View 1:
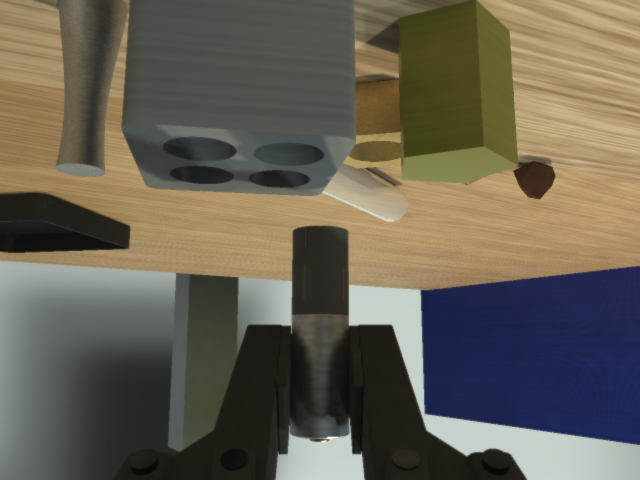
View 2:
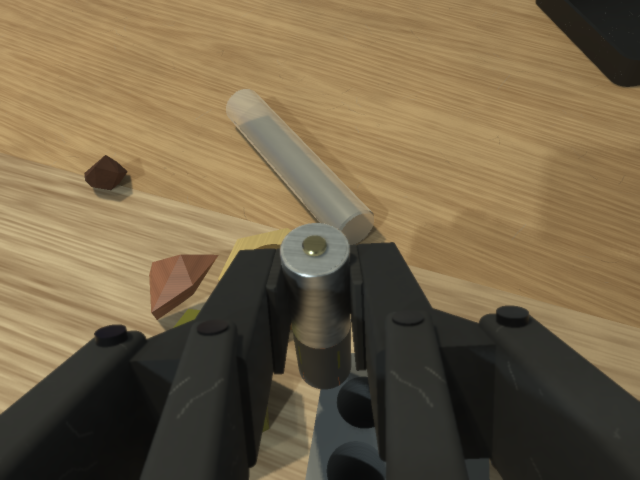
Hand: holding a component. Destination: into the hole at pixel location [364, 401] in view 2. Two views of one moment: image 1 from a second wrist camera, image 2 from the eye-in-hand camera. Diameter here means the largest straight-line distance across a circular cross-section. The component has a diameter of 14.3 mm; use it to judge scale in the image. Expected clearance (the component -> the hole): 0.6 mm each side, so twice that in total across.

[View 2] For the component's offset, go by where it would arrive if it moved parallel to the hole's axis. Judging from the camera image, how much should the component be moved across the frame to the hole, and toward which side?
10.3 mm toward the right

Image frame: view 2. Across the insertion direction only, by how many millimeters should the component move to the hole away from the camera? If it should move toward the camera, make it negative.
-5.3 mm
